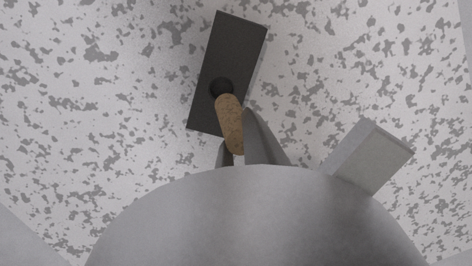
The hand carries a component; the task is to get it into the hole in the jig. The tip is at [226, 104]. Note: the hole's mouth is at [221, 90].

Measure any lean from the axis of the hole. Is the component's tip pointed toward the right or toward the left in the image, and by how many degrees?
Toward the left, 7°
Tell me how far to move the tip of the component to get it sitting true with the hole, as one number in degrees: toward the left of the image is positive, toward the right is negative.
-7°
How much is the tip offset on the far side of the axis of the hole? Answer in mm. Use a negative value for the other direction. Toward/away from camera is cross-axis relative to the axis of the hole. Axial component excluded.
2
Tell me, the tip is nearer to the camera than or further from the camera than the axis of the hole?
further
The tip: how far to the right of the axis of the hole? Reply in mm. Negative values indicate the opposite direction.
3
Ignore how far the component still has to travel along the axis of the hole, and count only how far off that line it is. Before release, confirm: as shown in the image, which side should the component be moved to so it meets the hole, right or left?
Left
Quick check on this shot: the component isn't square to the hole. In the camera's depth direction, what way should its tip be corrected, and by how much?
Away from the camera, 2°
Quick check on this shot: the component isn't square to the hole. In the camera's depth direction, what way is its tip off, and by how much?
Toward the camera, 2°
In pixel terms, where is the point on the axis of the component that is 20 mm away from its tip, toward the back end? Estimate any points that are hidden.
[231, 117]
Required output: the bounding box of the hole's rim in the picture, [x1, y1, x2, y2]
[209, 78, 233, 101]
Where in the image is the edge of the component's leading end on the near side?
[226, 93]
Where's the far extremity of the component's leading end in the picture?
[227, 115]
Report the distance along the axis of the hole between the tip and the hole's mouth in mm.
25 mm
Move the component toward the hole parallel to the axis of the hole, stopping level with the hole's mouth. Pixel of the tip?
[225, 92]
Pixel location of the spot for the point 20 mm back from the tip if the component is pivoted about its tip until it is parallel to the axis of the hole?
[227, 116]
